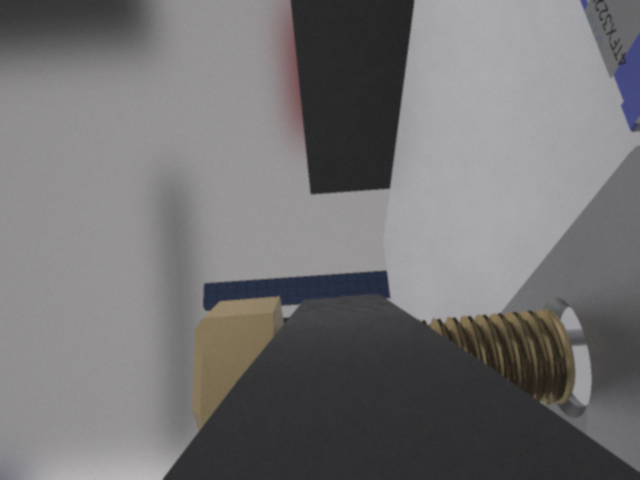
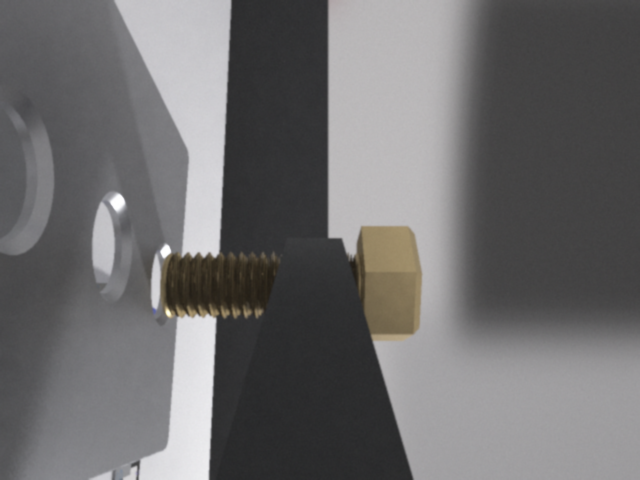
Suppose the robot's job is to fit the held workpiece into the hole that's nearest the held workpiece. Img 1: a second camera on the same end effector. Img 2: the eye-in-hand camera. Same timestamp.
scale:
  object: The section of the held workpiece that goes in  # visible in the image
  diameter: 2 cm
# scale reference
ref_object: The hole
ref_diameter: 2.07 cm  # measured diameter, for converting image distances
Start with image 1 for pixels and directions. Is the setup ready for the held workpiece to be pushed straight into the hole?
Yes. It's lined up and straight, so push it straight in.
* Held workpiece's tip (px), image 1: (555, 355)
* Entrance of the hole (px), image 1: (562, 356)
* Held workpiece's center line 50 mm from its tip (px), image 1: (316, 374)
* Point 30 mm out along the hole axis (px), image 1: (418, 365)
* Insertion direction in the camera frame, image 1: [1.00, -0.07, -0.02]
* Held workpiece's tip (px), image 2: (168, 285)
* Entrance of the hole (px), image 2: (163, 284)
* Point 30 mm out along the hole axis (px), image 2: (264, 284)
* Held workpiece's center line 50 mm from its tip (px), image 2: (336, 285)
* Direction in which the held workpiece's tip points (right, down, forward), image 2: [-1.00, 0.00, 0.00]
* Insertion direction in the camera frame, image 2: [-1.00, -0.01, -0.01]
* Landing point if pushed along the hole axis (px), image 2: (163, 285)
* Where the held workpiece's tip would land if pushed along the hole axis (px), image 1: (562, 354)
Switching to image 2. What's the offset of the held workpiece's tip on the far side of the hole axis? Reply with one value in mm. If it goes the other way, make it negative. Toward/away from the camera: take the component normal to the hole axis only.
0.2
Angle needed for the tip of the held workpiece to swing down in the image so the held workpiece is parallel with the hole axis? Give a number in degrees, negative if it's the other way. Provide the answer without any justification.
0
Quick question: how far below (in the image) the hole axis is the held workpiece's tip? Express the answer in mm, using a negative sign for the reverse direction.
0.3
